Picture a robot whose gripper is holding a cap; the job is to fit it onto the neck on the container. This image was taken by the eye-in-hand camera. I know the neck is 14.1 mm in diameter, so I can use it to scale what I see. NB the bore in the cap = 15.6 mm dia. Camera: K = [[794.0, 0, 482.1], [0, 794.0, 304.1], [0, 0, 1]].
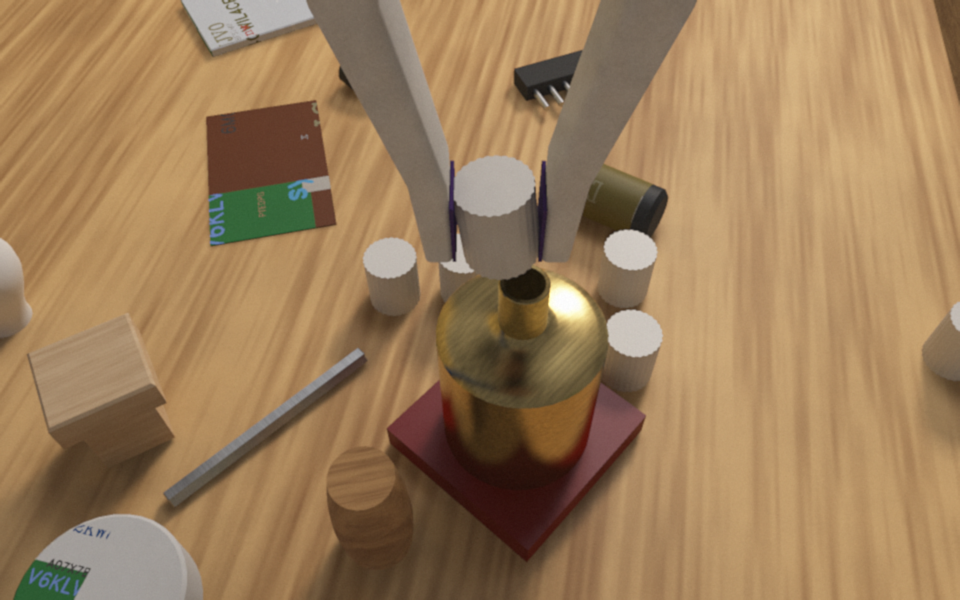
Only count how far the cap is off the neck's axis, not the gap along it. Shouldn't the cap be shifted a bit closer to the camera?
Yes

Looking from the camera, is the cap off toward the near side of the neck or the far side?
Far side

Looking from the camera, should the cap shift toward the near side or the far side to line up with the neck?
Near side

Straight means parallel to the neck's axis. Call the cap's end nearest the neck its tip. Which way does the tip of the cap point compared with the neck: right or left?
Right

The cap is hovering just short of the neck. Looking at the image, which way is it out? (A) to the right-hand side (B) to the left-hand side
B
